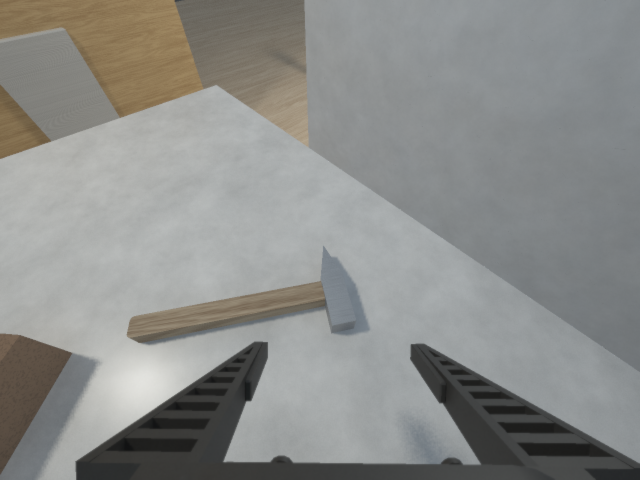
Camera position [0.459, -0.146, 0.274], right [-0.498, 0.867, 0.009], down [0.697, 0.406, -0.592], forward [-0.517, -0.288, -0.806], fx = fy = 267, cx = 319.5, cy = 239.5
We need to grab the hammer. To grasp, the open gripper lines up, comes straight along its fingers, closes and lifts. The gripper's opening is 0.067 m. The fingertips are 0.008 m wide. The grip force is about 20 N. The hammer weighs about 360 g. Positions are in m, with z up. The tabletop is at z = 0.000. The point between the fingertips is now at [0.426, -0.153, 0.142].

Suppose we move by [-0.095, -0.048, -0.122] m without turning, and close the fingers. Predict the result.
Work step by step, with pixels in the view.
Open fingertips: [301, 275] and [363, 276]
Their height above the table: 0.020 m
Way in: clear.
The fingers overlap it by 0.008 m from their tips.
Width at the pads: 0.024 m
Once gripped, the pads press on it about 10° from head-on.
Weight: about 360 g
Center of mass: [322, 295]
The pads can hold that.
Answer: It's held firmly, and lifts cleanly.
